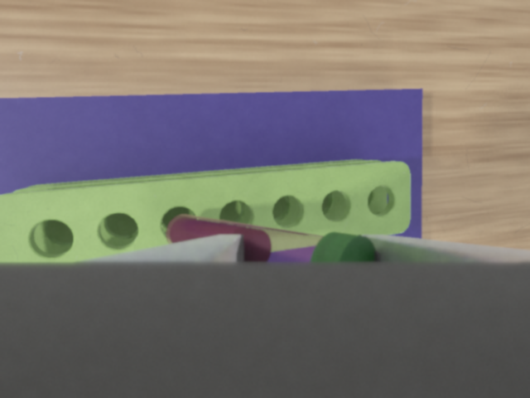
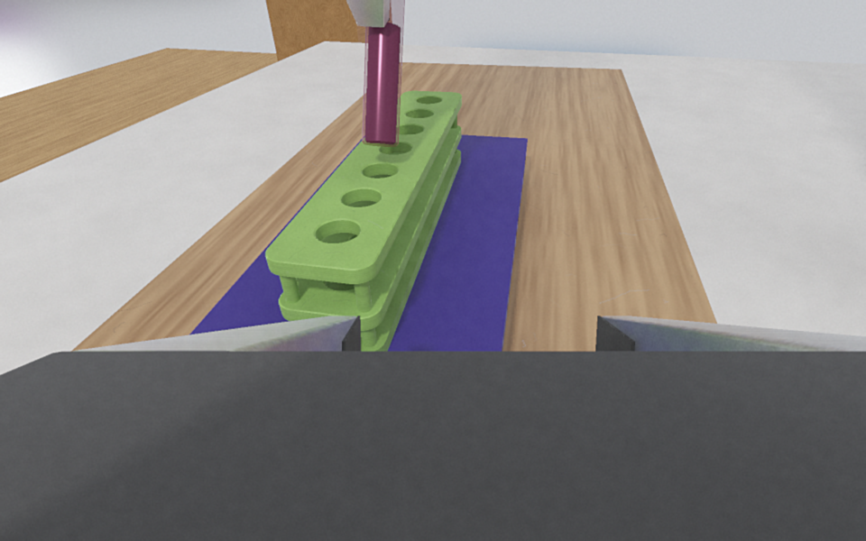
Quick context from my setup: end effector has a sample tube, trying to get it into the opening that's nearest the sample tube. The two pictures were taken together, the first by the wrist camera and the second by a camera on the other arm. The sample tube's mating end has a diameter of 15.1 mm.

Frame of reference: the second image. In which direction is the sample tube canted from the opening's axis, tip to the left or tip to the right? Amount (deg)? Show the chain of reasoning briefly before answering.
Tip at (380, 145)
30 mm back along its center line: (383, 68)
If it were straight, that would be at (373, 68)
The difference has a component of 10.3 px to the right
At about 2.58 px/mm, that's 10.3 / 2.58 = 4.0 mm
Its tail end leans asin(4.0 / 30) = 8° that way, so its tip points to the left
Answer: left, 8°
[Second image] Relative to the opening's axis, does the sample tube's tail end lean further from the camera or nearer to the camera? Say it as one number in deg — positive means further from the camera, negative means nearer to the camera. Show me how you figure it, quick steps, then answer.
If it were straight, the sample tube would be seen about 69° from end-on
It's seen about 95° from end-on
Its tail end leans 95 - 69 = 26° further from the camera, so its tip points nearer to the camera
Answer: 26
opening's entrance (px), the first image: (180, 224)
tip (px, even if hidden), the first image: (181, 232)
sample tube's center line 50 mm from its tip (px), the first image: (267, 251)
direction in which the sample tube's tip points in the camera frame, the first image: [-0.69, -0.05, 0.73]
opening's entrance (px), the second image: (380, 169)
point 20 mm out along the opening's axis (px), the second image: (375, 123)
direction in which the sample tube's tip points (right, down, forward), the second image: [-0.06, 0.98, 0.17]
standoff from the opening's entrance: 11.2 mm
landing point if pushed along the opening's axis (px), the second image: (382, 170)
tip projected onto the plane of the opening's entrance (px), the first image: (180, 226)
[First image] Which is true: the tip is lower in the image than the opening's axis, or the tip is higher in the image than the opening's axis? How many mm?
lower, 1.1 mm
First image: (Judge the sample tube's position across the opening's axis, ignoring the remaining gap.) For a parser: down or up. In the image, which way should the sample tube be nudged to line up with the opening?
up
